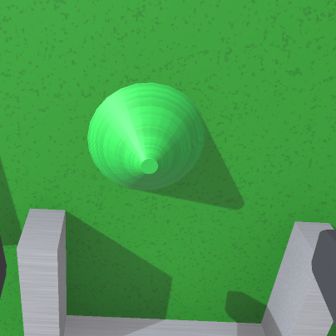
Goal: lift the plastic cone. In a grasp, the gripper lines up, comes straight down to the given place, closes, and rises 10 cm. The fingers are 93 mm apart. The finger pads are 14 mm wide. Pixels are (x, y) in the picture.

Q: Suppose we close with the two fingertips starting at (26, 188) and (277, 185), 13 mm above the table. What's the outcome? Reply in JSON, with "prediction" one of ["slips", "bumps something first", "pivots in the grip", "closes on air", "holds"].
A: {"prediction": "slips"}
